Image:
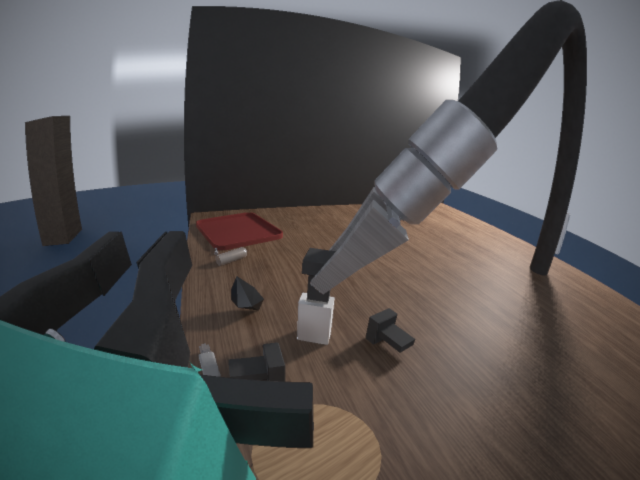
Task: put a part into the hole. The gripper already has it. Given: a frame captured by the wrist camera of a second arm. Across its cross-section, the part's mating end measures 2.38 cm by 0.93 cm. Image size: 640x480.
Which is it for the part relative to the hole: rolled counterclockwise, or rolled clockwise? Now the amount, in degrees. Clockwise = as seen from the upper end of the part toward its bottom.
0°
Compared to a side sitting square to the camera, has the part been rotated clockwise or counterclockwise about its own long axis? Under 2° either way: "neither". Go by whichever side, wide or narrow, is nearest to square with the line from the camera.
clockwise
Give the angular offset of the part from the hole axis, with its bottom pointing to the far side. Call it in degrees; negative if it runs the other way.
-1
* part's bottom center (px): [318, 298]
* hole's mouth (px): [316, 300]
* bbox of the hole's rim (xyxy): [305, 296, 328, 304]
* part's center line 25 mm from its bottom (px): [319, 278]
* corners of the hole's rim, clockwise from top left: [306, 296], [328, 299], [326, 304], [305, 300]
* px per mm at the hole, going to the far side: 0.5
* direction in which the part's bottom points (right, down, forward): [-0.08, 0.93, 0.36]
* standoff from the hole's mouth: 3.5 mm
